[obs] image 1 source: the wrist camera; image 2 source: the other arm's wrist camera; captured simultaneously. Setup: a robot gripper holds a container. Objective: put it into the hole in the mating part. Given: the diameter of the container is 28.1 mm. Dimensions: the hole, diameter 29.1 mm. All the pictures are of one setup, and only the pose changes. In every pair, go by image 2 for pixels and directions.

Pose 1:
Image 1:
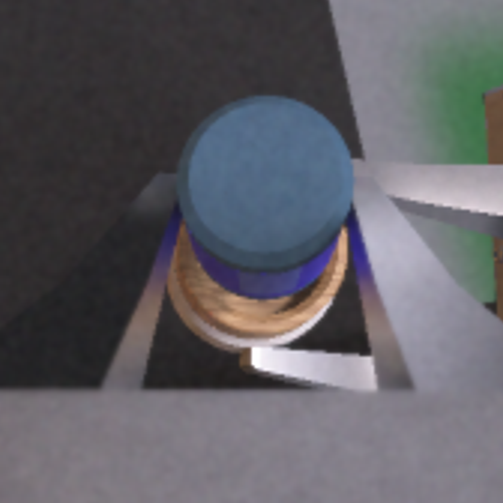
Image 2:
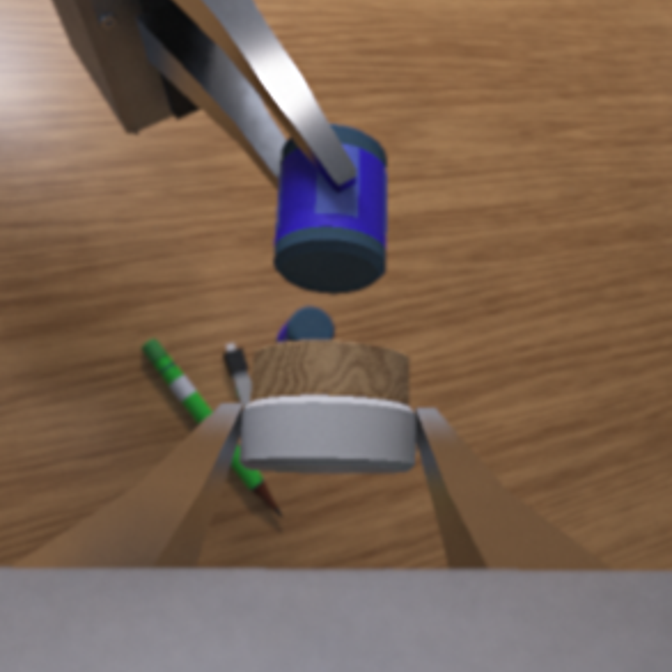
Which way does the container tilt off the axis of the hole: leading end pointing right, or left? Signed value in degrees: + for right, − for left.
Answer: 0.2
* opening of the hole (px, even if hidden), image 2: (332, 357)

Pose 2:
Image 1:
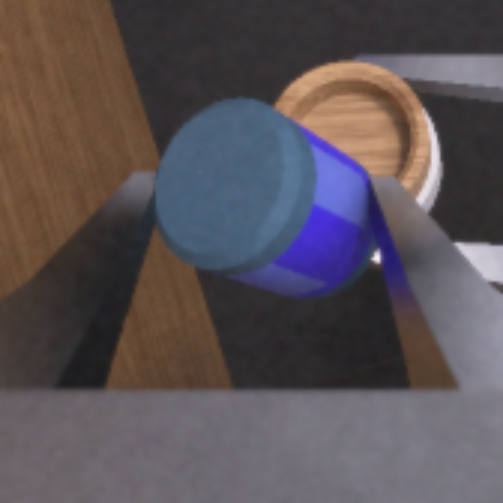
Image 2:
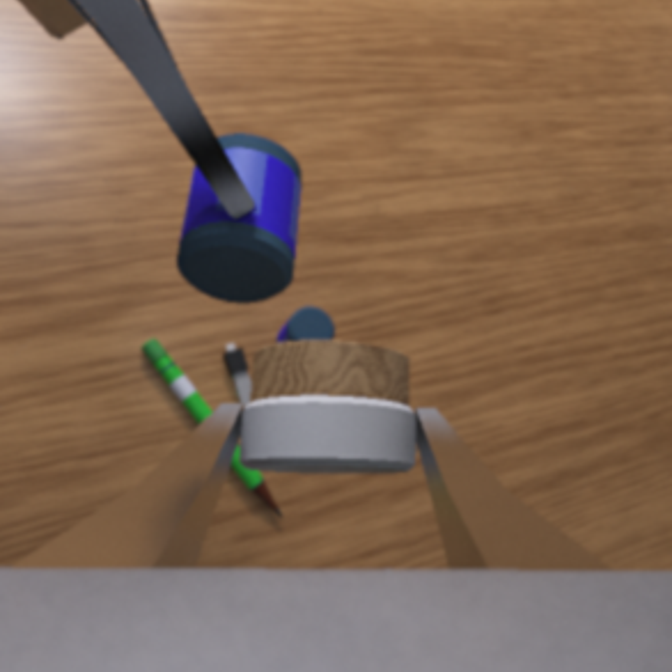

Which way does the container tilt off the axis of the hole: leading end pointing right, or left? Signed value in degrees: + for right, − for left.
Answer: -1.7
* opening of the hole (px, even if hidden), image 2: (332, 357)
